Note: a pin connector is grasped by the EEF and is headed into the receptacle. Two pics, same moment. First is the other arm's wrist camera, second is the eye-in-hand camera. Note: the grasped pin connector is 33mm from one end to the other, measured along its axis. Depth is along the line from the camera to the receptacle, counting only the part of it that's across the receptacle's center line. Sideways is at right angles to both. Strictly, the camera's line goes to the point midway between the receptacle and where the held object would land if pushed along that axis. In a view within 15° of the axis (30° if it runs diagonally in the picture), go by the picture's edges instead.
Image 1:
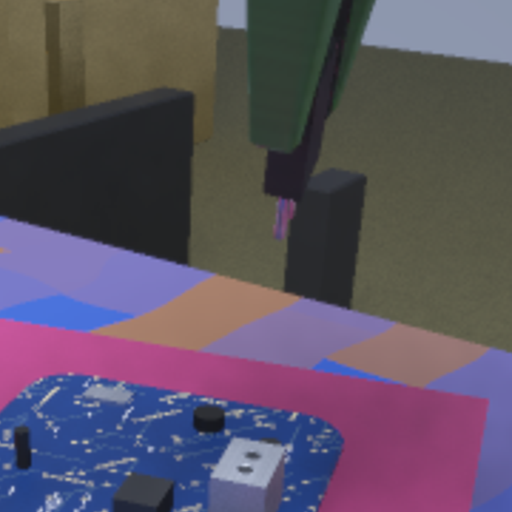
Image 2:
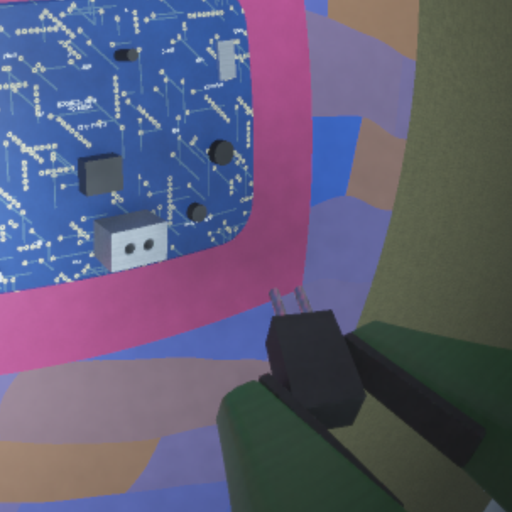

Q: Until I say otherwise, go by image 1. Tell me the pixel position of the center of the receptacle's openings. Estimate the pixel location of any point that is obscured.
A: (249, 461)
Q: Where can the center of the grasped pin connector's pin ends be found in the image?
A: (284, 224)
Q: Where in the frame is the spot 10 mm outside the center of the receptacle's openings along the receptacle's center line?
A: (253, 411)
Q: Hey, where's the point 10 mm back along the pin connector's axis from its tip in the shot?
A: (290, 179)
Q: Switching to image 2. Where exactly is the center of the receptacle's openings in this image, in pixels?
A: (140, 247)
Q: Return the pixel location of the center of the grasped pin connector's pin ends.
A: (286, 291)
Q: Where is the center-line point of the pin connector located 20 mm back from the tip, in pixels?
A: (309, 361)
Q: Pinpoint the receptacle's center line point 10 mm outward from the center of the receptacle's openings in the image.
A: (159, 261)
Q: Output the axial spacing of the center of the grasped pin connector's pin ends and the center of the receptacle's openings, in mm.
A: 38.8
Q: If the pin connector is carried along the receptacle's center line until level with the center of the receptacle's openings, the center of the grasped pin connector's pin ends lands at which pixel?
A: (186, 235)
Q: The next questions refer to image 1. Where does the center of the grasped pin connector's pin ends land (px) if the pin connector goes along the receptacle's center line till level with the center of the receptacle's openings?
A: (267, 428)
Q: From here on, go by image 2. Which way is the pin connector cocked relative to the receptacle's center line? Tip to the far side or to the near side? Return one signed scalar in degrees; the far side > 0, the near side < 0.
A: 16
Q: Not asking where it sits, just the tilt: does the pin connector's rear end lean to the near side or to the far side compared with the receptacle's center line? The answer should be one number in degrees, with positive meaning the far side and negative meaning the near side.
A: -16
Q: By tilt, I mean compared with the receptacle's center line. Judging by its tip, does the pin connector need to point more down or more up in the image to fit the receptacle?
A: down
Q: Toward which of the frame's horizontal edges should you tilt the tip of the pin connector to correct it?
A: Toward the bottom edge
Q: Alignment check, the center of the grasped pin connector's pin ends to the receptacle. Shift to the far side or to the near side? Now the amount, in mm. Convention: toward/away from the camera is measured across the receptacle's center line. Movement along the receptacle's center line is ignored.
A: 10.0 mm to the near side
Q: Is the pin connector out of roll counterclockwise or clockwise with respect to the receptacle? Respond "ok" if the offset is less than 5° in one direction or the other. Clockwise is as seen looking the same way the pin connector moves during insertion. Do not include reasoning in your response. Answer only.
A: ok
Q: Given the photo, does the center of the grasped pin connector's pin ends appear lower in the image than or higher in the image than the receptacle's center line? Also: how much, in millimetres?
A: 8.5 mm higher
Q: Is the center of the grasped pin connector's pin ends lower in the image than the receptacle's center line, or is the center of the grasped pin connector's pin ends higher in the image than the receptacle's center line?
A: Higher
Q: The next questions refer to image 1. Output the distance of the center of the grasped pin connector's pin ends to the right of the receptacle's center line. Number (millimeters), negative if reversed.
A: 2.7
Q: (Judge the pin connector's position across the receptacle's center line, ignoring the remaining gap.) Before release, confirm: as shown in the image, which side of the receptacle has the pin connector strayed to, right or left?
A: Right
